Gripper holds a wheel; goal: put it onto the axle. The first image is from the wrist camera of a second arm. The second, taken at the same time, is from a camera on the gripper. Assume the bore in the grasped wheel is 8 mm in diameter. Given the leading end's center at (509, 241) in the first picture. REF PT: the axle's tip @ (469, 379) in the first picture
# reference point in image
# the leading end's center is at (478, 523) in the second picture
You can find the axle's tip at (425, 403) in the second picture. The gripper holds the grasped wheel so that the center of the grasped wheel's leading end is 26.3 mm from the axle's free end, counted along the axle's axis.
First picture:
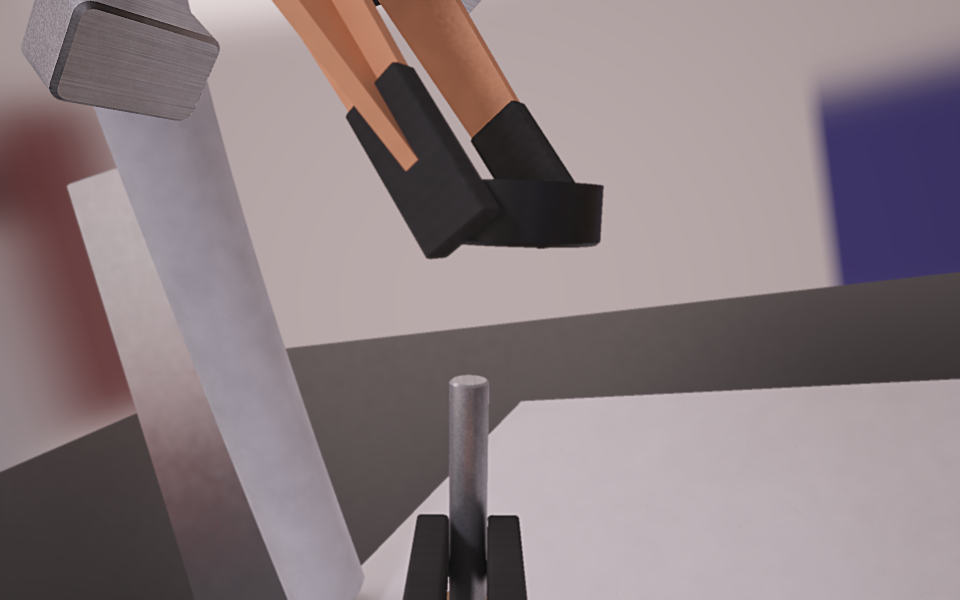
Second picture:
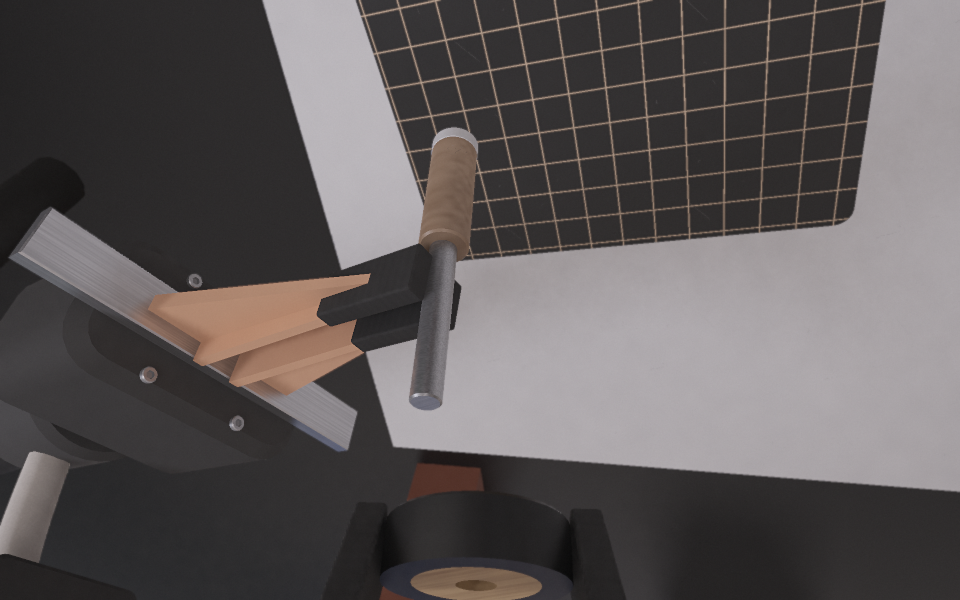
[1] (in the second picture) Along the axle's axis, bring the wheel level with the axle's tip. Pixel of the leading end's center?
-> (484, 408)
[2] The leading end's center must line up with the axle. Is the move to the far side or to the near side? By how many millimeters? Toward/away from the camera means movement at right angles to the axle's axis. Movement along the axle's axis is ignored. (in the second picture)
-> 0 mm
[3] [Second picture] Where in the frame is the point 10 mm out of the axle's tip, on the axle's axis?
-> (420, 443)
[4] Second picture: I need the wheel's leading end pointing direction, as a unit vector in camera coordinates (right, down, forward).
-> [0.03, -0.79, 0.61]
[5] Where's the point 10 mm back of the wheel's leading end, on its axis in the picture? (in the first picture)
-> (511, 192)
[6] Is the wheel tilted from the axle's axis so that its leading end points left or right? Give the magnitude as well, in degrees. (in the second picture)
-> 1° left
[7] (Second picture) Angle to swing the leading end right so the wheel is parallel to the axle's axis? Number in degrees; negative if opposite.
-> +1
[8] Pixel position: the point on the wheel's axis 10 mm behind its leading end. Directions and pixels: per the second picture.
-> (476, 575)
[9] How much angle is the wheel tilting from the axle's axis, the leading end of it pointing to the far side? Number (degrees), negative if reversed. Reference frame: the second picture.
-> -1
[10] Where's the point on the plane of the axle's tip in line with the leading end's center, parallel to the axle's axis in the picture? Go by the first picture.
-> (507, 365)
